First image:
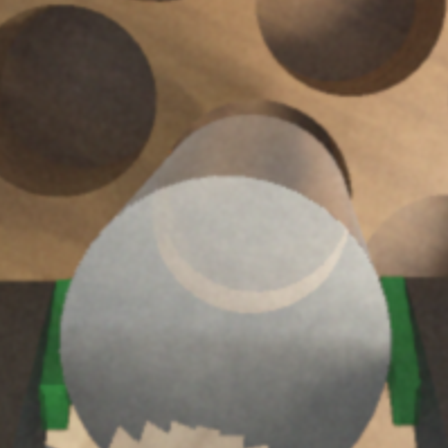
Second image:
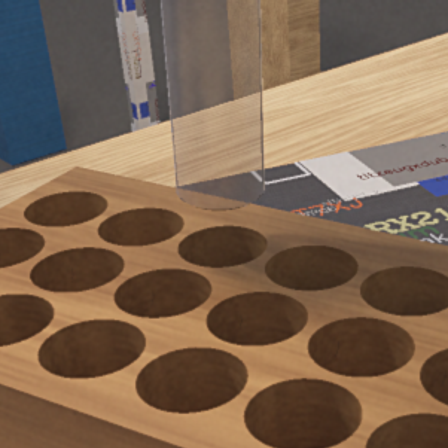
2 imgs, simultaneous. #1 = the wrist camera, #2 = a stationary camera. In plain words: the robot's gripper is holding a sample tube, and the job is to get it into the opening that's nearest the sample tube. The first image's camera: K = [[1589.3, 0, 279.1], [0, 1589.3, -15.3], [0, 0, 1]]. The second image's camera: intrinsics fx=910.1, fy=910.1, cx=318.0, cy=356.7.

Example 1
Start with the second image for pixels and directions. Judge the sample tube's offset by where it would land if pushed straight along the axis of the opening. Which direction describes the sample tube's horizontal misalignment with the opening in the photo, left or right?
Right
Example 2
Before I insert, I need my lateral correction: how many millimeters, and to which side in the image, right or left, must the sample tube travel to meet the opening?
0.9 mm, left
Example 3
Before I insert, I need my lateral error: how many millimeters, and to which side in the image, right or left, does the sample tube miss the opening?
0.9 mm, right
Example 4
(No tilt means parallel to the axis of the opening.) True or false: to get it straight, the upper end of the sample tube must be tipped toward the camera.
False
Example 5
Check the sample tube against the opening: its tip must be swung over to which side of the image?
Right
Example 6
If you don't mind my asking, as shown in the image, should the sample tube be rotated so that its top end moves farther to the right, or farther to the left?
Its top end should move 2° farther to the left.
